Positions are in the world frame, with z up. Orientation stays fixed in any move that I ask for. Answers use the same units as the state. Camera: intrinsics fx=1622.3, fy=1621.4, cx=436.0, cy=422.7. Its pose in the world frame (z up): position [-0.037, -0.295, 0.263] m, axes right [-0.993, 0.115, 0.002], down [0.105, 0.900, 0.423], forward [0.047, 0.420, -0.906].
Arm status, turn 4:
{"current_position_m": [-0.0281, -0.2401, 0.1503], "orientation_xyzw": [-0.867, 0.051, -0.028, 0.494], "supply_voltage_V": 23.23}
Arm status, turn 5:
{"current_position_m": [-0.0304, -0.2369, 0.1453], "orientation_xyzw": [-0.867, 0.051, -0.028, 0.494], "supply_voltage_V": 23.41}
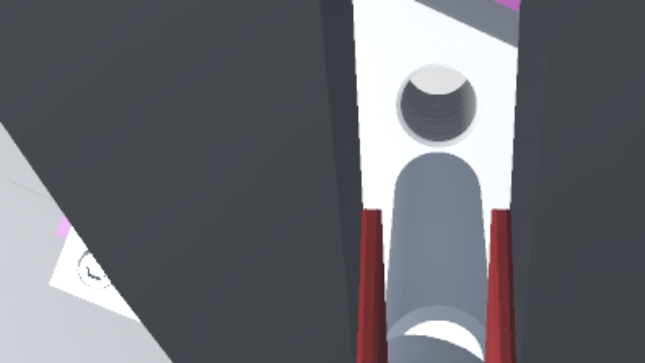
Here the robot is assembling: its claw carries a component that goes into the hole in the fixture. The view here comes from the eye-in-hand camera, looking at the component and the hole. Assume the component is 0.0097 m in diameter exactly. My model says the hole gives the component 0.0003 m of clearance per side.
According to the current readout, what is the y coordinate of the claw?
-0.2369
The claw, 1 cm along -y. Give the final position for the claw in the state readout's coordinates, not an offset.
[-0.0304, -0.2469, 0.1453]
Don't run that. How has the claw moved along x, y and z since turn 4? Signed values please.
[-0.0023, 0.0032, -0.0050]
